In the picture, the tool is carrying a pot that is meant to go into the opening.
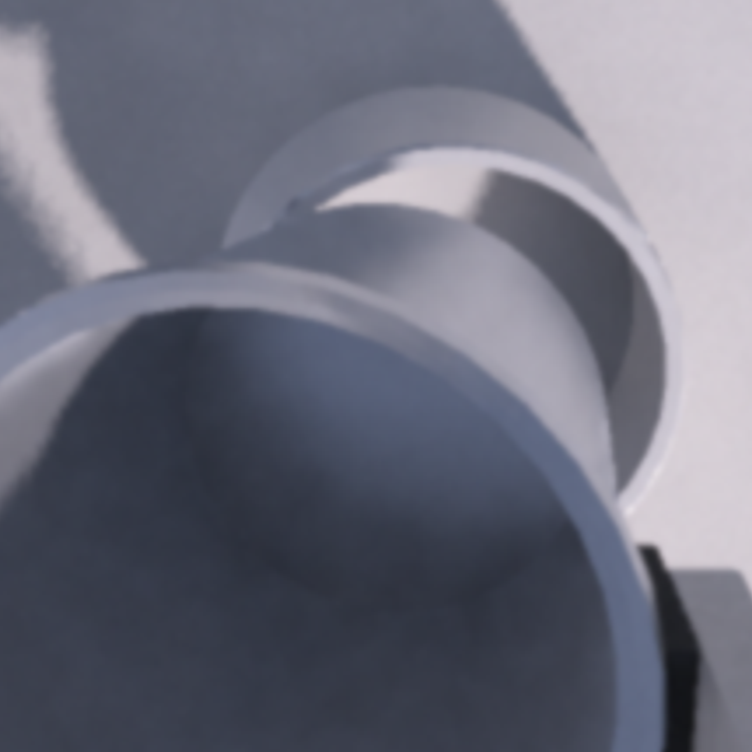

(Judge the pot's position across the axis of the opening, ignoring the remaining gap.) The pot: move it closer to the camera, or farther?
Farther
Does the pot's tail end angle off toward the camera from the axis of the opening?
Yes
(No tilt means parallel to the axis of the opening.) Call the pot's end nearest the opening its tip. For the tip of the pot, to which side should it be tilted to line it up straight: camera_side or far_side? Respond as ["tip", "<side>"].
["tip", "camera_side"]
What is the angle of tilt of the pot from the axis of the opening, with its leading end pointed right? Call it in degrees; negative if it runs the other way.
13
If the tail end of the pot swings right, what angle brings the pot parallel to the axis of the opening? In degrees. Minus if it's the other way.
13
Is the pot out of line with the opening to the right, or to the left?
left
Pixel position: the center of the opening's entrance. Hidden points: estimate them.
[449, 375]
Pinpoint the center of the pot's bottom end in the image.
[386, 414]
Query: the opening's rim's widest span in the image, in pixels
435 px
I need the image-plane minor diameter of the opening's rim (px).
409 px
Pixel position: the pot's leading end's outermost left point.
[179, 435]
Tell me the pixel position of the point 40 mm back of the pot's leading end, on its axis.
[247, 657]
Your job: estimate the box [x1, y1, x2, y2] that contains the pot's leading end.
[176, 202, 605, 618]
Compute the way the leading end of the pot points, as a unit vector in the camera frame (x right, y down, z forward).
[0.23, -0.23, 0.94]
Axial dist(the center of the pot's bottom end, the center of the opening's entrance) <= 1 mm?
No
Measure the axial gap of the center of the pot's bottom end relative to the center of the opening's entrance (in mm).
15.1 mm
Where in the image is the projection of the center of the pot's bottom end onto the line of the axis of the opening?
[464, 446]
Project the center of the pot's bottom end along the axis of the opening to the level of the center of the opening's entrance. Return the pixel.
[377, 346]
